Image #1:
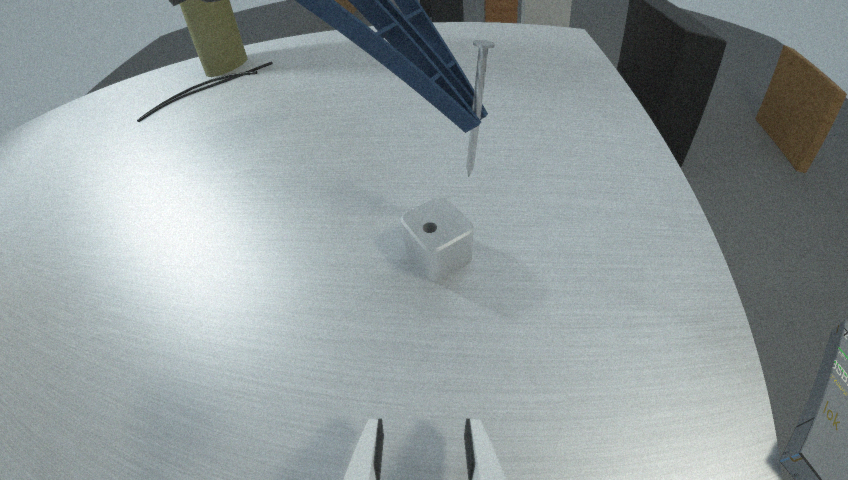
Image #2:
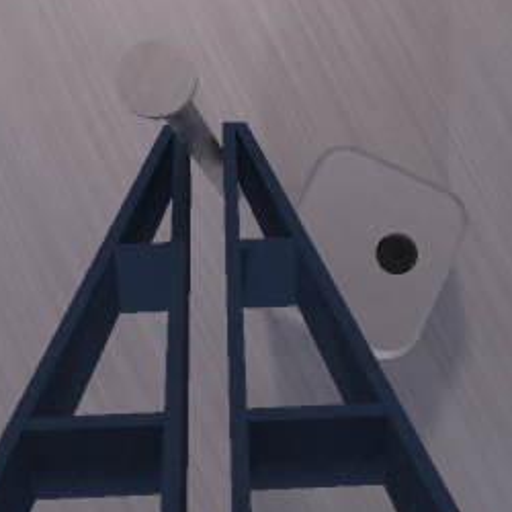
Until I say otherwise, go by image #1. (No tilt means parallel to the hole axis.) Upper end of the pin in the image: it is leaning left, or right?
right
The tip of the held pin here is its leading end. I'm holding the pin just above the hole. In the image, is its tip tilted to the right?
No
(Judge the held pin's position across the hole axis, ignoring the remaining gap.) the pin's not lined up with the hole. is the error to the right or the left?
to the right
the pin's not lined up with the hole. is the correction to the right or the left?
to the left
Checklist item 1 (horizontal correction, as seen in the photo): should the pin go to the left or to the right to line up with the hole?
Left
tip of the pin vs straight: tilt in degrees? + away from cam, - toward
-4°
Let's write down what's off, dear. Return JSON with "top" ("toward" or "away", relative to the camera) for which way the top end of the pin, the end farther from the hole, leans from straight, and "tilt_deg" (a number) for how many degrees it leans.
{"top": "away", "tilt_deg": 4}
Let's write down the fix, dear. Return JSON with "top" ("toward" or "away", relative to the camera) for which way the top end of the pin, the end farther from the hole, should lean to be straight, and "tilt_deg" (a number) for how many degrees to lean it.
{"top": "toward", "tilt_deg": 4}
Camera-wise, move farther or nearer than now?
Nearer
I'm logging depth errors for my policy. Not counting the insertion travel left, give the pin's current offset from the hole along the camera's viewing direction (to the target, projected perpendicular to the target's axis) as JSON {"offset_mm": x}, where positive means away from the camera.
{"offset_mm": 17.4}
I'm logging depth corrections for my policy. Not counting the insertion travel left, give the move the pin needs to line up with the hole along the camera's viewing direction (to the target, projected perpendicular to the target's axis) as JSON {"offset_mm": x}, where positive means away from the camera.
{"offset_mm": -17.4}
